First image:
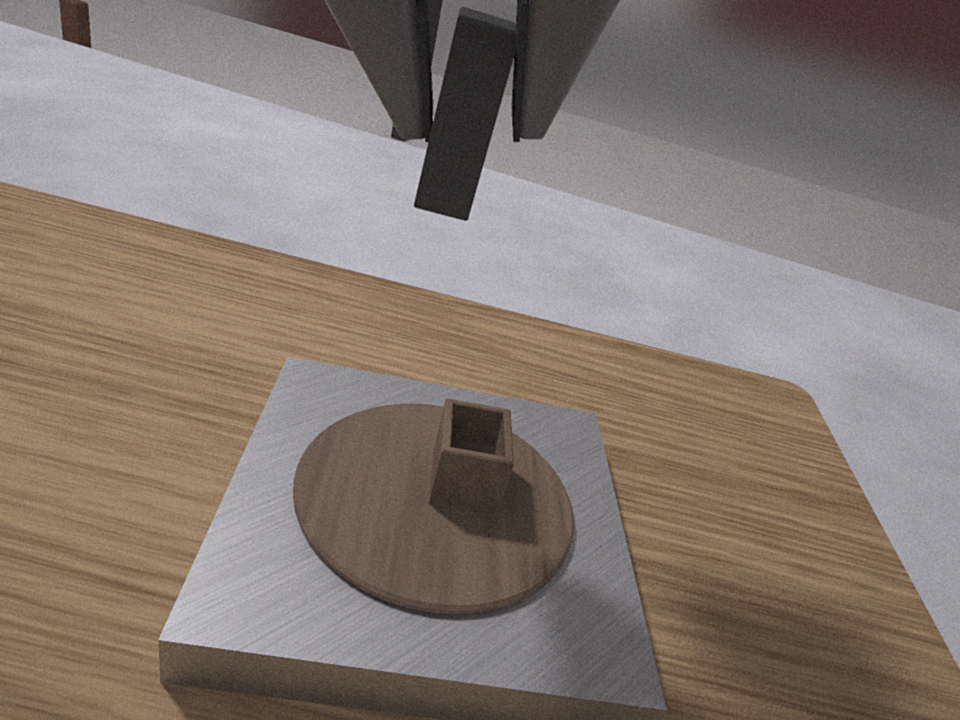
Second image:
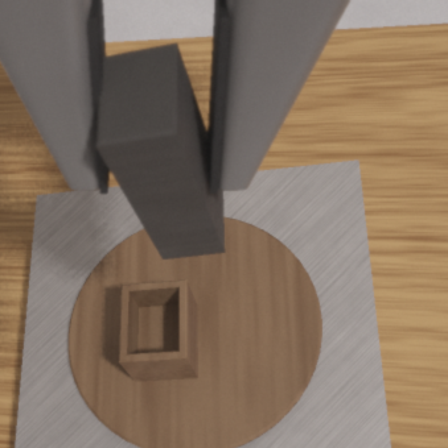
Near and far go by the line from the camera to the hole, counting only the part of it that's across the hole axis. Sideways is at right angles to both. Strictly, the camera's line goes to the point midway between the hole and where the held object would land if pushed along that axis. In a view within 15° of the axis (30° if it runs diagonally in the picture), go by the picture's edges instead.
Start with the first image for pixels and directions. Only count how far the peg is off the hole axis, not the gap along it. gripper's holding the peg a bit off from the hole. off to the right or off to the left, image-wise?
to the left

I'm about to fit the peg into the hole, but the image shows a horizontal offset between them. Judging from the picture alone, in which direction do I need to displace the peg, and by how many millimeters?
Right, 18.3 mm.

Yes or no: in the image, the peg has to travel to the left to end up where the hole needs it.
No

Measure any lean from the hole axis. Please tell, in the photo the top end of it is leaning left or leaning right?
right

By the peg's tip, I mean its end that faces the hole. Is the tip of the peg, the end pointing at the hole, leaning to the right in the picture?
No

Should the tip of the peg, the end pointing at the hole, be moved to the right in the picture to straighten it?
Yes

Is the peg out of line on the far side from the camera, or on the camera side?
On the far side from the camera, 1.2 mm.

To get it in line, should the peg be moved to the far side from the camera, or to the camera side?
To the camera side, 1.2 mm.

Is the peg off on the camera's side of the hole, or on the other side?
the other side
